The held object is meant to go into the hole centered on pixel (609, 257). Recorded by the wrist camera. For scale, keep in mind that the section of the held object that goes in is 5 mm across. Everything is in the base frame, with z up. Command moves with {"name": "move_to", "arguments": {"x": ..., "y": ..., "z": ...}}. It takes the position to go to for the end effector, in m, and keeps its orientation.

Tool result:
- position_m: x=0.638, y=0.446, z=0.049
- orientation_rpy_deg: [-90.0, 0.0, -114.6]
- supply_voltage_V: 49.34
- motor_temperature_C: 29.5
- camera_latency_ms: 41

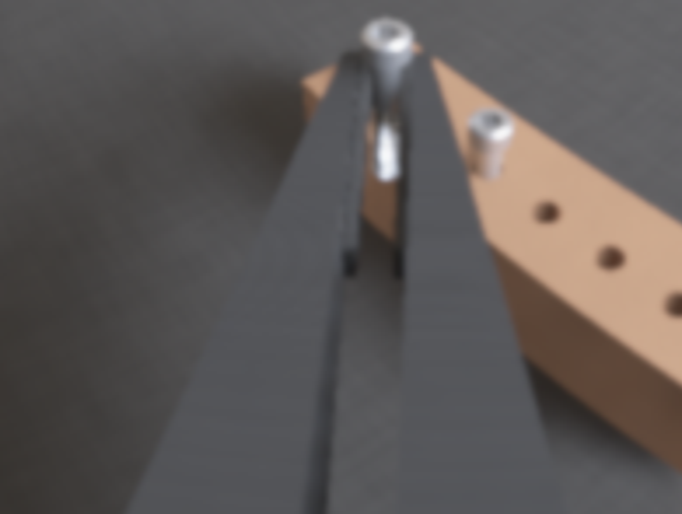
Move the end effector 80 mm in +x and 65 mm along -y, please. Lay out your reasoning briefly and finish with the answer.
Now at x=0.638, y=0.446, z=0.049
Move by x=0.080, y=-0.065, z=0.000
x: 0.638 + 0.080 = 0.718
y: 0.446 - 0.065 = 0.381
z: 0.049 + 0.000 = 0.049
So: {"name": "move_to", "arguments": {"x": 0.718, "y": 0.381, "z": 0.049}}
